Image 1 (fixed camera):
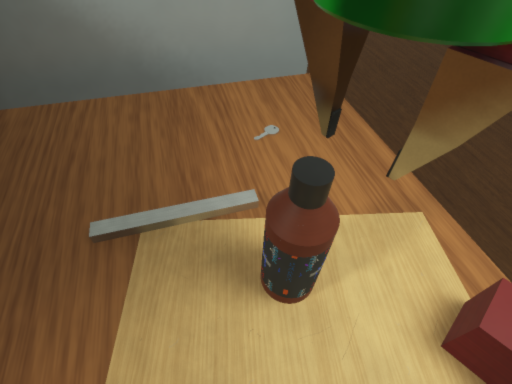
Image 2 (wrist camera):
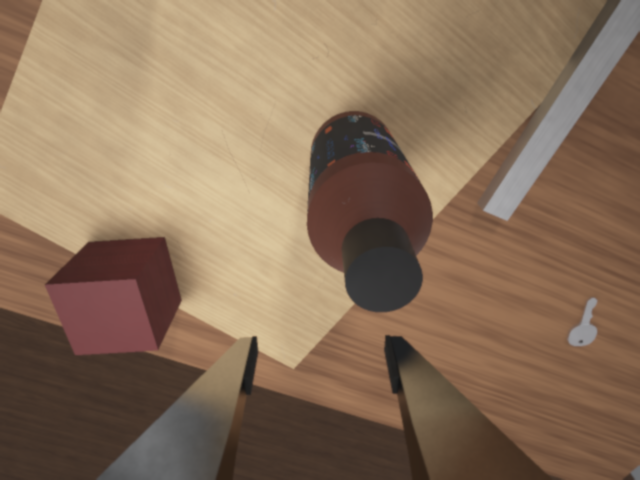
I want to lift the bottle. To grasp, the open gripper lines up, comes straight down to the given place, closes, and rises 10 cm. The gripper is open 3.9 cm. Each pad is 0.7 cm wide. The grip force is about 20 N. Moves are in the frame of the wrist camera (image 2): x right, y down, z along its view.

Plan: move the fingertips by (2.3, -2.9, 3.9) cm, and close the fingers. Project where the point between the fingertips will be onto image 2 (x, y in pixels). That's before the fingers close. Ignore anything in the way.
(377, 246)

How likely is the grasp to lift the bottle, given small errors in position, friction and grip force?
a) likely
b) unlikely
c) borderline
a

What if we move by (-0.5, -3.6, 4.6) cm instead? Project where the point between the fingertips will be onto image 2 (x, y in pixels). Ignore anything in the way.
(307, 230)

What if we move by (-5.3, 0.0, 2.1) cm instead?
(174, 328)

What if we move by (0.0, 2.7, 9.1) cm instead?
(320, 351)

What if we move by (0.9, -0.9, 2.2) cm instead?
(346, 304)

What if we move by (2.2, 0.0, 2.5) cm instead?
(382, 326)

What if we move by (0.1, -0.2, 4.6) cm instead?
(323, 312)

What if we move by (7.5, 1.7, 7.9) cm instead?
(473, 339)
